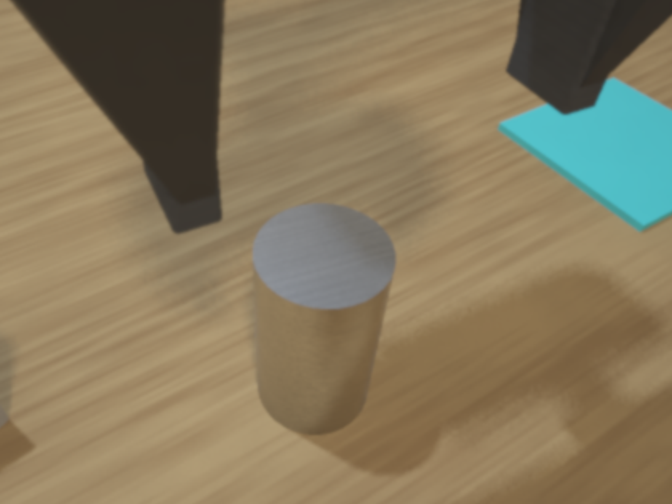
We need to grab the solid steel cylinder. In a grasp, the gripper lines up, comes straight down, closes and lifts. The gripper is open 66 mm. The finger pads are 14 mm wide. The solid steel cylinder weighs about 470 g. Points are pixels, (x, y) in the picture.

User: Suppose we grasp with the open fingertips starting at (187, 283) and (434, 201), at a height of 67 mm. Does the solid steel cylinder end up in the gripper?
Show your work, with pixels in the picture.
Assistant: Way in: clear.
Between the pads: nothing. They close 5 mm short of it.
Answer: No.
